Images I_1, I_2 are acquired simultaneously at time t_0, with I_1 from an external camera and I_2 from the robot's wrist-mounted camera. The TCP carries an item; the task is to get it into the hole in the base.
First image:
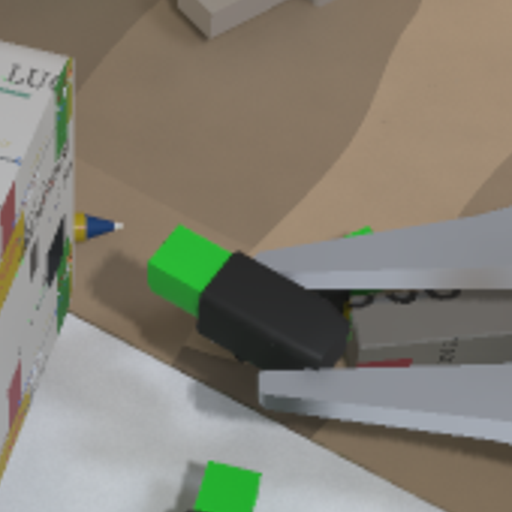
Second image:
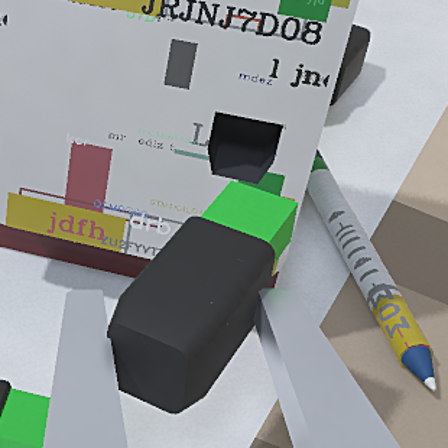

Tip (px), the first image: (162, 260)
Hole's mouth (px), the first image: (55, 254)
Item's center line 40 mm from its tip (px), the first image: (313, 346)
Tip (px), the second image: (259, 221)
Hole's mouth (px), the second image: (241, 149)
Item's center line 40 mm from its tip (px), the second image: (158, 351)
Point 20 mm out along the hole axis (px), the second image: (230, 205)
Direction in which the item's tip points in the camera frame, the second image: [0.56, -0.48, 0.68]
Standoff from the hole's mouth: 23.3 mm
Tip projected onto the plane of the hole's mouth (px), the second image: (270, 155)
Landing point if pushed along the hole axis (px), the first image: (63, 235)

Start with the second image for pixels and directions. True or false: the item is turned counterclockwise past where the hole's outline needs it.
True

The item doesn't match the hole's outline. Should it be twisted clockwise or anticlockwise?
clockwise
